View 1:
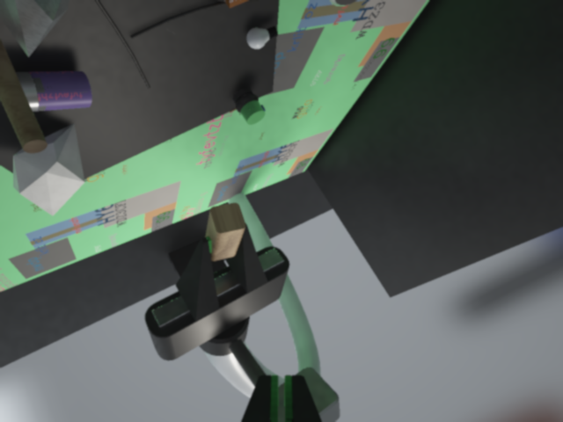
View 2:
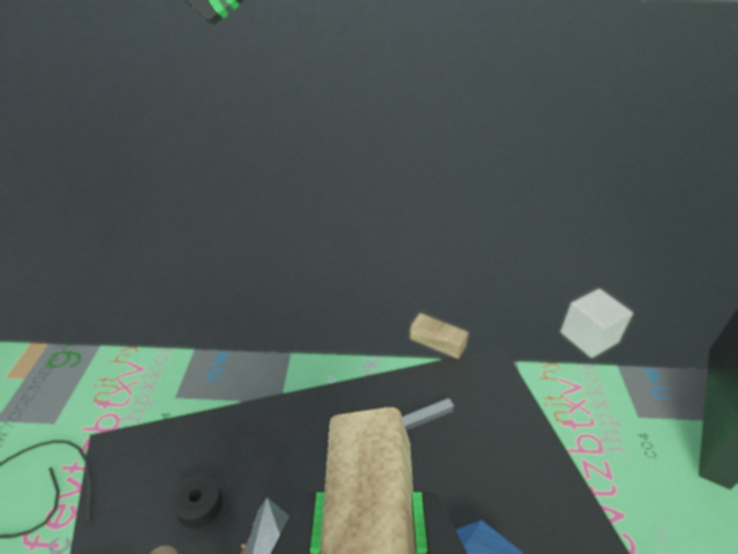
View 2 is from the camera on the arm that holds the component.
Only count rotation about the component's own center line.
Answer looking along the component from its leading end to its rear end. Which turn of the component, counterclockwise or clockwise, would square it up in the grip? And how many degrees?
13 degrees counterclockwise
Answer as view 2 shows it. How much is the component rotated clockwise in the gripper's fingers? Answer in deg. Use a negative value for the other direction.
-13
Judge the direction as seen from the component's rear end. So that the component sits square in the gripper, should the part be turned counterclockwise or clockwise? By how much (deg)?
13 degrees clockwise
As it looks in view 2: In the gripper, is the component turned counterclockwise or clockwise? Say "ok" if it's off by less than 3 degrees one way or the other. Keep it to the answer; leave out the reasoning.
Counterclockwise
